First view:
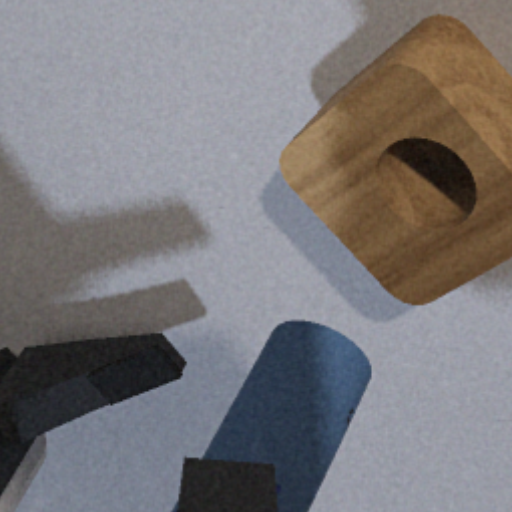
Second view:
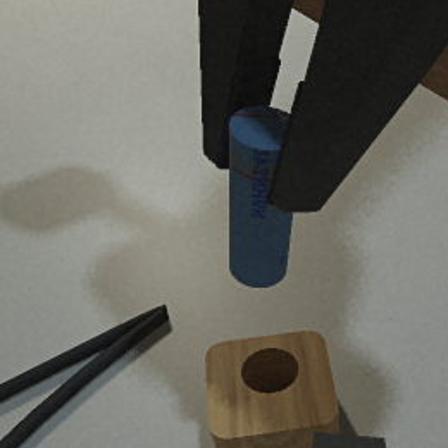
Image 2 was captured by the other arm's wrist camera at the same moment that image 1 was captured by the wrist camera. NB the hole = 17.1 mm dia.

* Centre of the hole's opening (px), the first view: (425, 185)
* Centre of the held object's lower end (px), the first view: (320, 356)
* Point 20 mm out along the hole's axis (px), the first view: (376, 258)
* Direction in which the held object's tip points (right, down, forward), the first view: [0.43, -0.65, 0.62]
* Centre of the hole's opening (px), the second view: (269, 370)
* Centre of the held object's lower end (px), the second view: (258, 266)
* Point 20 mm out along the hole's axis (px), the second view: (262, 324)
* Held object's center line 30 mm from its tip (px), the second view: (264, 163)
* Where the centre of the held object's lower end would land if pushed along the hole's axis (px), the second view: (274, 369)
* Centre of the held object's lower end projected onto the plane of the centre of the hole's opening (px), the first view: (430, 190)
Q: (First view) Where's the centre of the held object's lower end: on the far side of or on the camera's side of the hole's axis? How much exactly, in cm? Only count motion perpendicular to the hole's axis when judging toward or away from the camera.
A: 0.0 cm
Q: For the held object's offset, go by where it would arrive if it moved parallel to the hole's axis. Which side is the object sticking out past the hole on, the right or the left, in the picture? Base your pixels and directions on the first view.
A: right
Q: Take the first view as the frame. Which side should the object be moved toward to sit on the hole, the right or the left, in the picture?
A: left
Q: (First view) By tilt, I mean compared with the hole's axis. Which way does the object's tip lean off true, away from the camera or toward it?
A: Toward
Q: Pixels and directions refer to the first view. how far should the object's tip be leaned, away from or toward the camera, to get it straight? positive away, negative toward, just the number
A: +7°
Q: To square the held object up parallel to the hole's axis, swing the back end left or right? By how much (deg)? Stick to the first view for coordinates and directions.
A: Left, 7°
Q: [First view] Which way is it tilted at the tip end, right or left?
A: left
